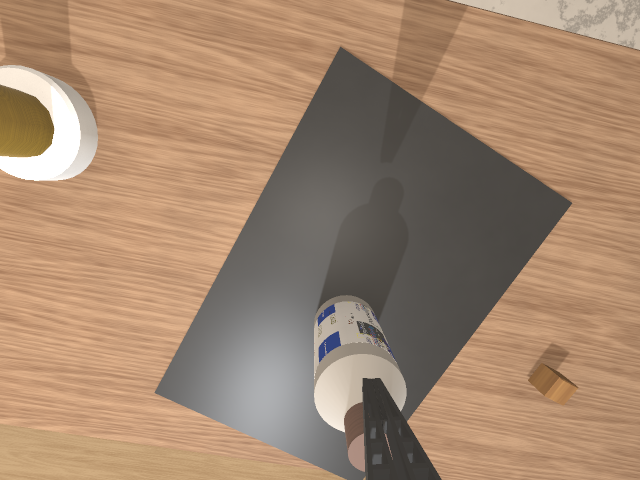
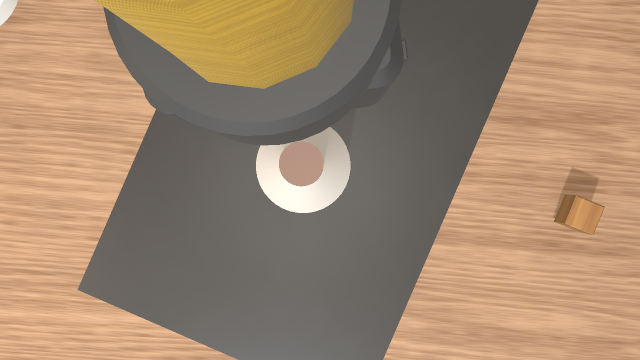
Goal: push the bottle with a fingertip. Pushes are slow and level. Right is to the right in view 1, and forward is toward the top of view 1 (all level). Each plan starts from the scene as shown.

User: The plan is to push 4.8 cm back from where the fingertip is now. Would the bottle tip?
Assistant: Yes

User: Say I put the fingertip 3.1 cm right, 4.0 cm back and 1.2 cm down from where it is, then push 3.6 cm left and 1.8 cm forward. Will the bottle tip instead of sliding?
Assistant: Yes

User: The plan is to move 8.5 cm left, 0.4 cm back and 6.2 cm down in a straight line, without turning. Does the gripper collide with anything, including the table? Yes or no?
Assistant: No
